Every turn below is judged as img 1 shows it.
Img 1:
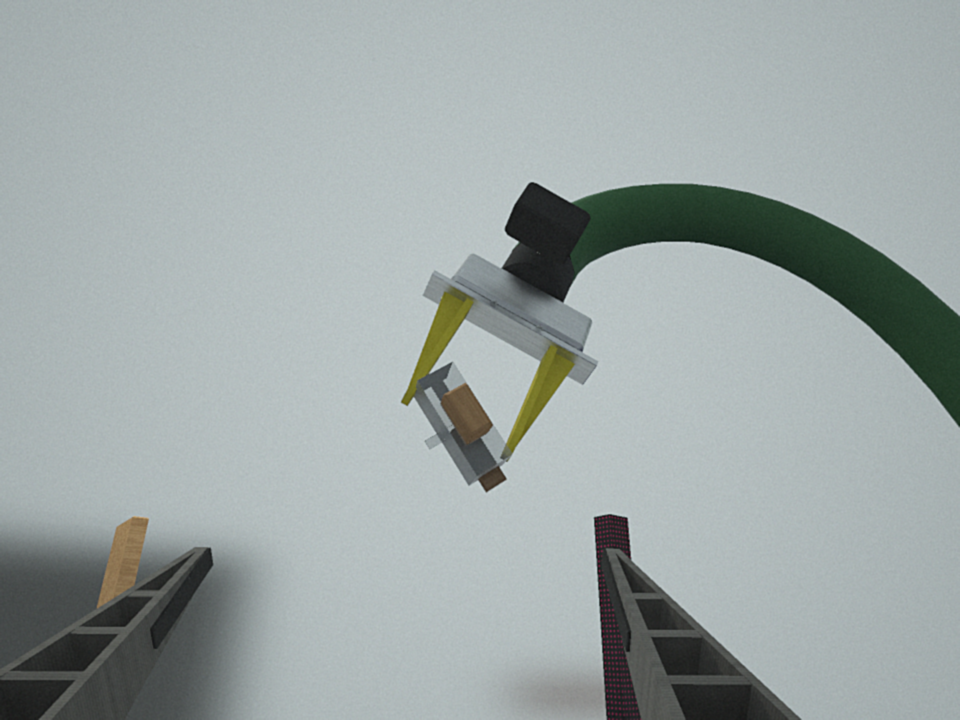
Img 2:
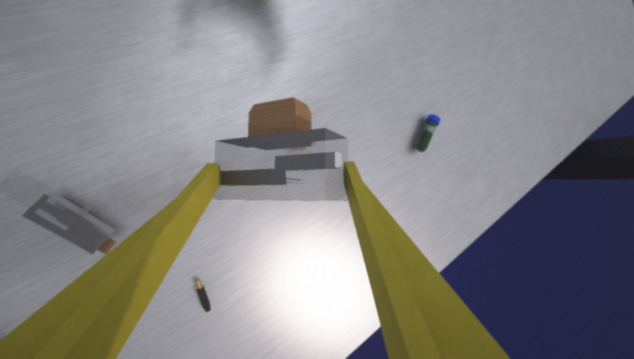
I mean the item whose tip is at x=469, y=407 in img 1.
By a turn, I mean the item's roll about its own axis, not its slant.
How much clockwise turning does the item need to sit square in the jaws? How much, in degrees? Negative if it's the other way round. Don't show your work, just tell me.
-30
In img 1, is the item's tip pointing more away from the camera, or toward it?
Toward
